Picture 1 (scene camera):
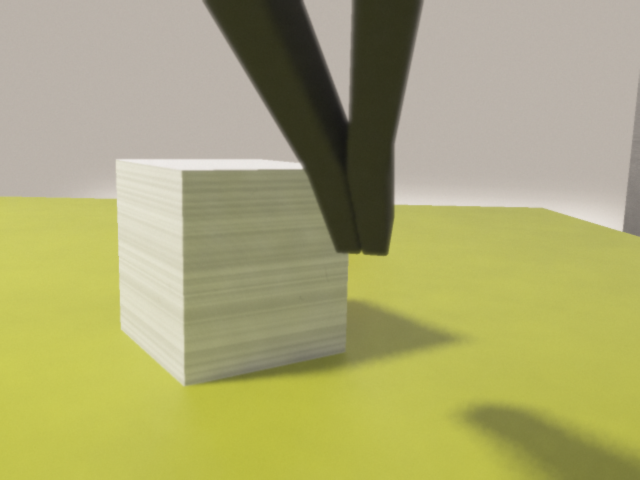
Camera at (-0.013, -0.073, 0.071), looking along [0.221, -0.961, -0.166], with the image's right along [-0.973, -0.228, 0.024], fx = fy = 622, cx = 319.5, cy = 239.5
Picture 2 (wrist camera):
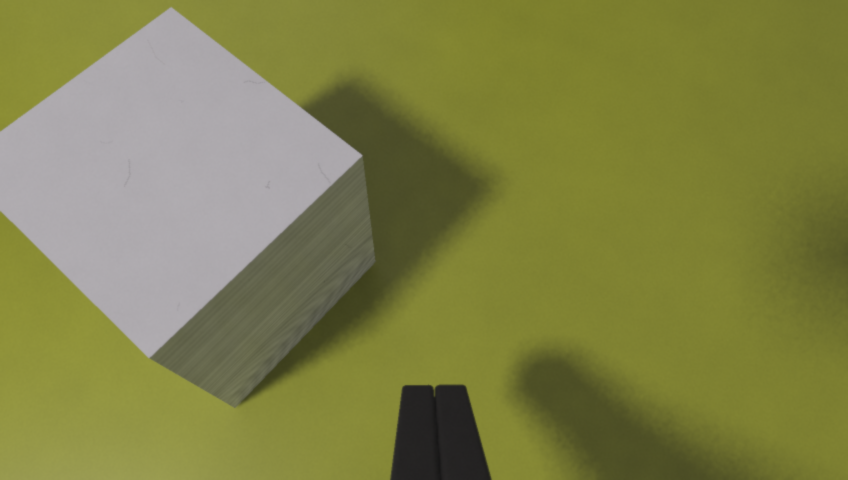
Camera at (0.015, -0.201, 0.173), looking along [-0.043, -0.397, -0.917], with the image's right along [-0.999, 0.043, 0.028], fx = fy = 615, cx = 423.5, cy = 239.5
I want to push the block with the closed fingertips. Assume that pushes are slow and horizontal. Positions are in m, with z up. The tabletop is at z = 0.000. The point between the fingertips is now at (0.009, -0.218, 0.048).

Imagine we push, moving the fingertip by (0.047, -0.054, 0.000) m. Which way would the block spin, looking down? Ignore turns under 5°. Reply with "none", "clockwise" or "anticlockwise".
anticlockwise
